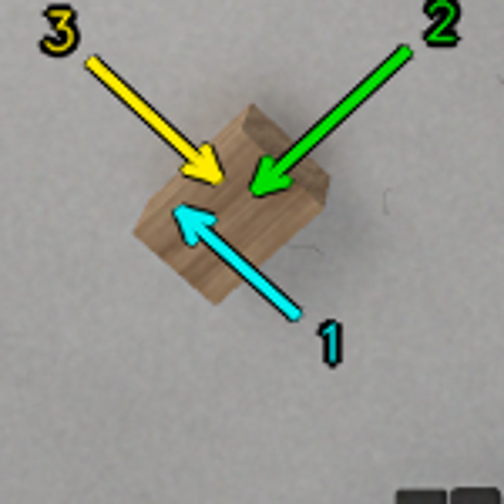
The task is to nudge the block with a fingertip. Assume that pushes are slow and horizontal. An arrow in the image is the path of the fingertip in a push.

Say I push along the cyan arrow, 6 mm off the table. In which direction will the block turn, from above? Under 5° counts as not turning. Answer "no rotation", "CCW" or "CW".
CW
